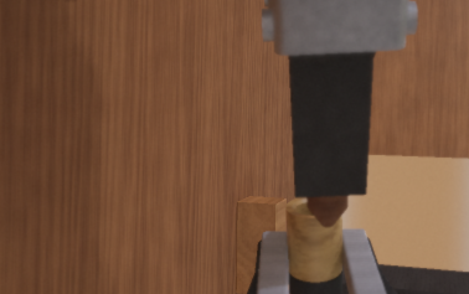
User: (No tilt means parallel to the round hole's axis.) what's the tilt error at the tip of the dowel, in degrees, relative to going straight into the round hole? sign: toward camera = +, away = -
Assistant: -12°
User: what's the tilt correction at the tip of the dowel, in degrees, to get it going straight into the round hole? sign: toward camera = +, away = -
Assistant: +12°
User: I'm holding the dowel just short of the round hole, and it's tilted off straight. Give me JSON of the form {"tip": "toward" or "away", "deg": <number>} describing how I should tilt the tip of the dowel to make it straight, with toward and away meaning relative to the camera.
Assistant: {"tip": "toward", "deg": 12}
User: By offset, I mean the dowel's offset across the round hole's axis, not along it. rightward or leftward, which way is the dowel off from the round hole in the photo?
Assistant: rightward
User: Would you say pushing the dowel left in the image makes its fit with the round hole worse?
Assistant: No
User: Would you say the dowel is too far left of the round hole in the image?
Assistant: No
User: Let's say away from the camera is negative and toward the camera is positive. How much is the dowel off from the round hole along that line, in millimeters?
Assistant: +10.9 mm
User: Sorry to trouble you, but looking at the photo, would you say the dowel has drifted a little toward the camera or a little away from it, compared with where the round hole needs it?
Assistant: toward
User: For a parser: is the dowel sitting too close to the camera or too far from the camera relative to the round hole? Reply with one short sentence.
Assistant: It is too close to the camera.
